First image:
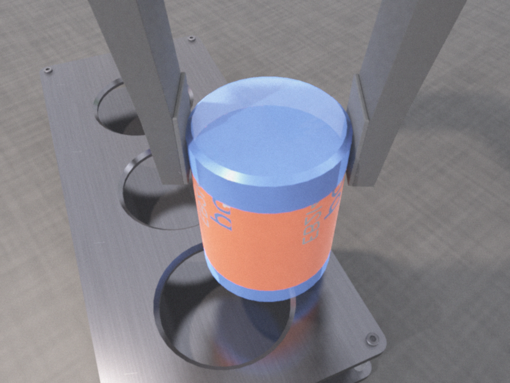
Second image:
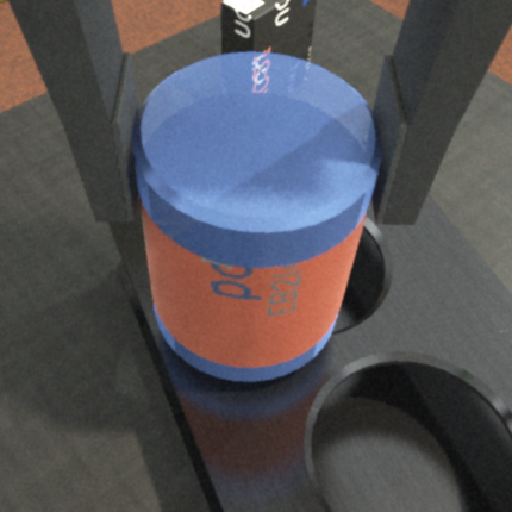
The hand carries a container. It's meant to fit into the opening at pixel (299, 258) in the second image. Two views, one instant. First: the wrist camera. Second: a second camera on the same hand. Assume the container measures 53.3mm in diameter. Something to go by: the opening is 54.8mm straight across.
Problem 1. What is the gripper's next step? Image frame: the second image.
Swing the container's top 2 degrees away from the camera, pivoting on its lower end. Shift the container 15.4 mm right and 21.9 mm away from the camera. Then guide it straight in.
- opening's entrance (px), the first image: (224, 297)
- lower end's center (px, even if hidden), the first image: (267, 248)
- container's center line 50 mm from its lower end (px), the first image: (268, 165)
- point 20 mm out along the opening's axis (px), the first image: (222, 273)
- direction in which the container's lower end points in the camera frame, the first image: [0.01, 0.67, 0.74]
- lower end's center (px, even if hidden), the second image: (245, 300)
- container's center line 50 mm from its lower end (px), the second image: (253, 187)
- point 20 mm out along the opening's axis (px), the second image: (305, 217)
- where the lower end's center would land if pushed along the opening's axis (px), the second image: (245, 311)
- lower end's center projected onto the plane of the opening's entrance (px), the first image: (266, 255)
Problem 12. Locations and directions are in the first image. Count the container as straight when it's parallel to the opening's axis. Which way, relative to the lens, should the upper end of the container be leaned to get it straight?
Toward the lens
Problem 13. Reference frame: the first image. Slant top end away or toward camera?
toward
